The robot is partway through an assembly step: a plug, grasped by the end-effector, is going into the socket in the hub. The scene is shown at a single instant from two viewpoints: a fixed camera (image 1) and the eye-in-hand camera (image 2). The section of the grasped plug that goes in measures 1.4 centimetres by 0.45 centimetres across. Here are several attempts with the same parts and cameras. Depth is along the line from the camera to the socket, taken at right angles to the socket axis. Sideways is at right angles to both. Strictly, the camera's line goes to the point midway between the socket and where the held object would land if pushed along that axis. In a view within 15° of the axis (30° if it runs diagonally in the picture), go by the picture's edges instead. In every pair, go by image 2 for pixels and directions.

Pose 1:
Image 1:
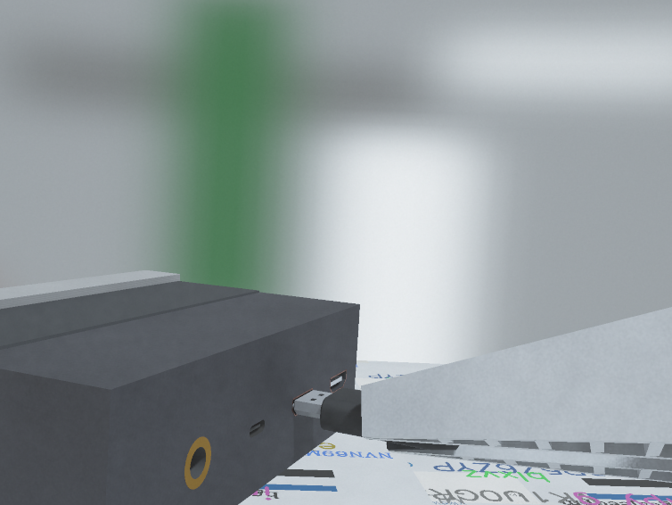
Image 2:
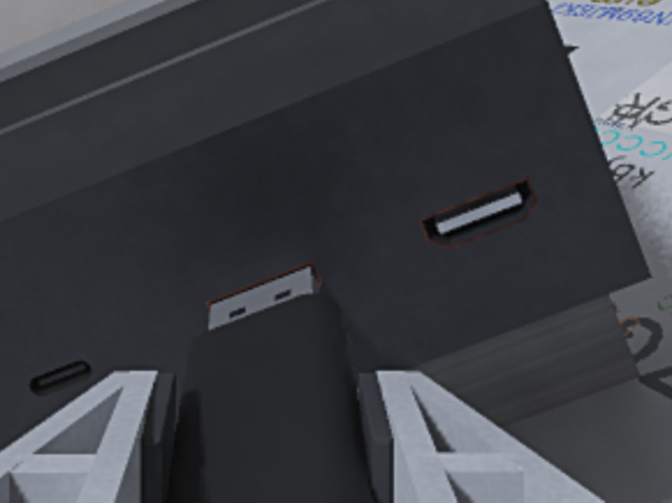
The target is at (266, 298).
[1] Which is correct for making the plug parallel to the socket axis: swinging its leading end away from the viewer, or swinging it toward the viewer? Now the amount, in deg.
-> 0.0 deg
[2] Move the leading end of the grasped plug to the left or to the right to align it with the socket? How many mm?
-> left, 0.1 mm
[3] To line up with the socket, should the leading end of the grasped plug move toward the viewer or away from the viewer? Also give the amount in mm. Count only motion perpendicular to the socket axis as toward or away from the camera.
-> away, 0.1 mm
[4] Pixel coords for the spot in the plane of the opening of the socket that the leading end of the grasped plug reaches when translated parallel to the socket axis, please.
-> (267, 298)

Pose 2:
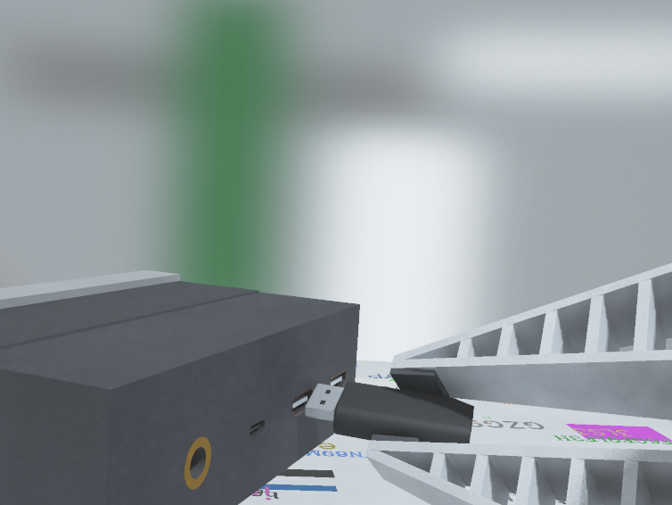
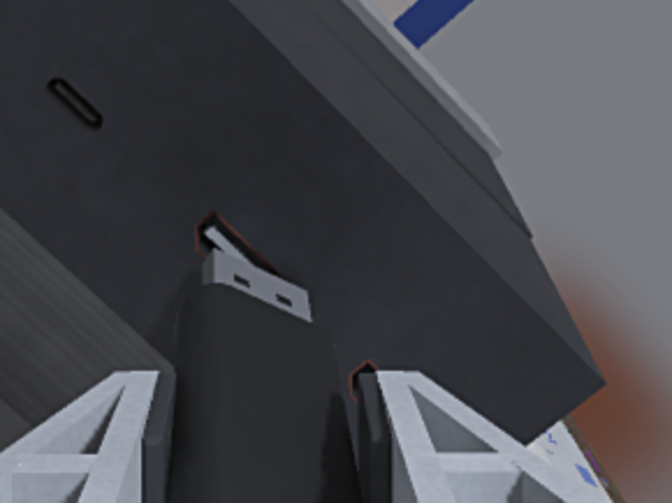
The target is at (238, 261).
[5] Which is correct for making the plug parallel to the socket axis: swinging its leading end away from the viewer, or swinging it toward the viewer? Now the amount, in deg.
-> away, 7.0 deg
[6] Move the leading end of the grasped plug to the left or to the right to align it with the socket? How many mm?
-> left, 1.9 mm
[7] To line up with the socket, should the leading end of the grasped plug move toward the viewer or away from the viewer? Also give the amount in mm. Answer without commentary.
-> toward, 1.7 mm
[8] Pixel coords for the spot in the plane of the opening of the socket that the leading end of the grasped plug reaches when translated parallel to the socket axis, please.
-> (252, 274)

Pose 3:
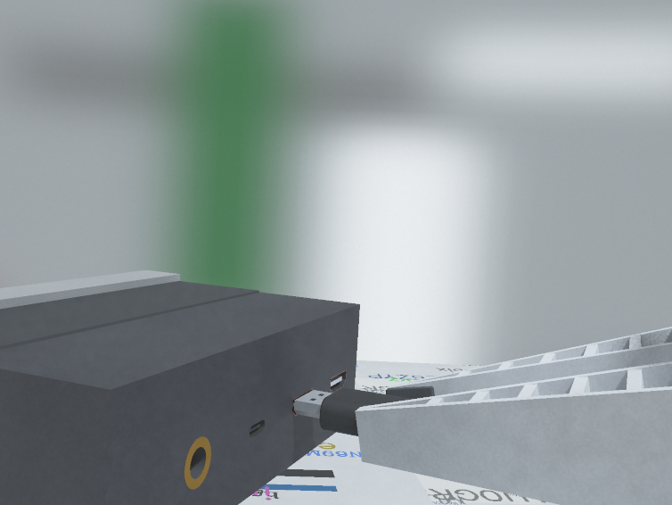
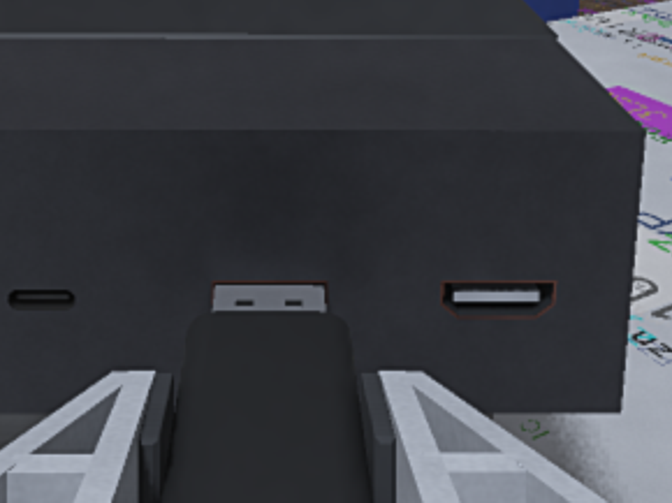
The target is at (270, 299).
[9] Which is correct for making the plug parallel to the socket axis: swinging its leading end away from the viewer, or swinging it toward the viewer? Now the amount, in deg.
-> 0.0 deg
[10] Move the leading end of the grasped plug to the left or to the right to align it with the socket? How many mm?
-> right, 0.1 mm
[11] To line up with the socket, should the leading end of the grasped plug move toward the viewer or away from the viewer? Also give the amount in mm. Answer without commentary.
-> away, 0.1 mm
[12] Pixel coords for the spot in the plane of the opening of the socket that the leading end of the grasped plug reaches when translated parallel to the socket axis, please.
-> (269, 299)

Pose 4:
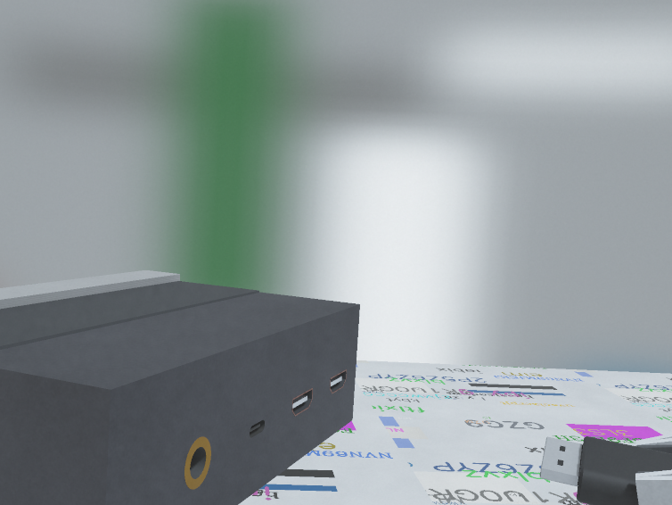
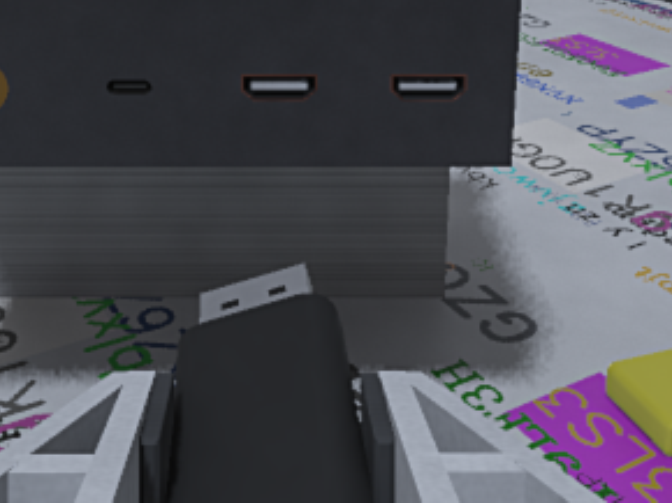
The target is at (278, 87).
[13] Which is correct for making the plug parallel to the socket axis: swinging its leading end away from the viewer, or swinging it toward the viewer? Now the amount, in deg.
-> away, 3.0 deg
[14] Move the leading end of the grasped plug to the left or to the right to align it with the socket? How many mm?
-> right, 3.5 mm
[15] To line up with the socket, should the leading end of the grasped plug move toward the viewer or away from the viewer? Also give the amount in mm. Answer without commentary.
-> toward, 2.5 mm
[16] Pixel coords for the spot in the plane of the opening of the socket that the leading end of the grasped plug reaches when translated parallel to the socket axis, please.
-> (261, 99)

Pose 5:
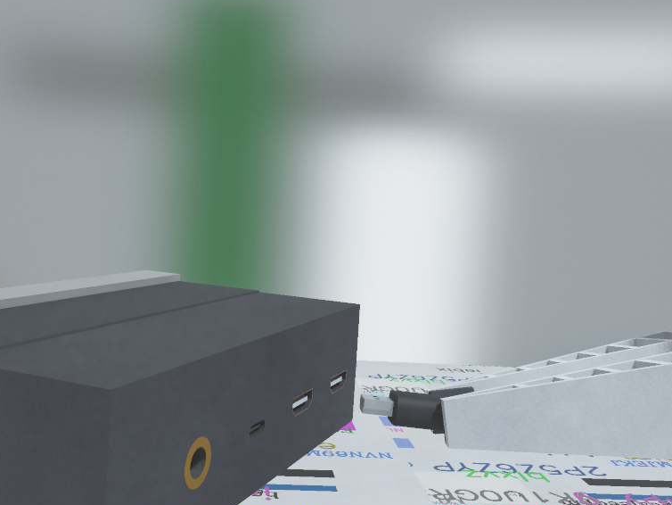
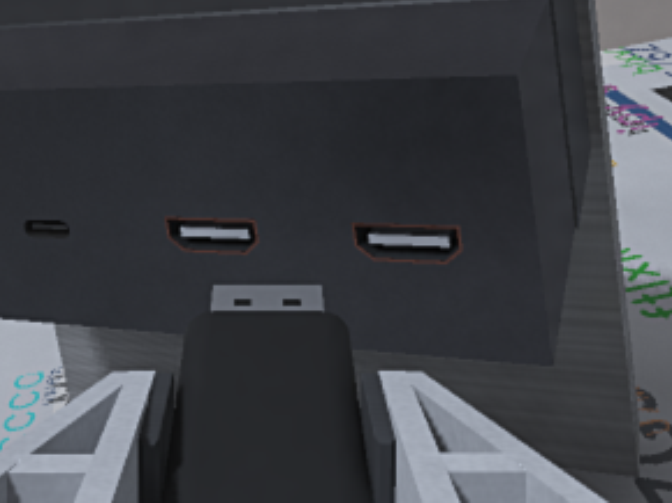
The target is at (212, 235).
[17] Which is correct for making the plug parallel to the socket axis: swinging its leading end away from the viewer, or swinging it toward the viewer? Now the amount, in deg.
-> toward, 13.1 deg
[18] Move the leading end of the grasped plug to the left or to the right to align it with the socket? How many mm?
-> left, 11.3 mm
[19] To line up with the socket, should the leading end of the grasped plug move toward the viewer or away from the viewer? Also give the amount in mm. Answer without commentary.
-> away, 8.6 mm
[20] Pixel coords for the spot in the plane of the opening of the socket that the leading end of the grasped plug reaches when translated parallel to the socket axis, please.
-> (301, 247)
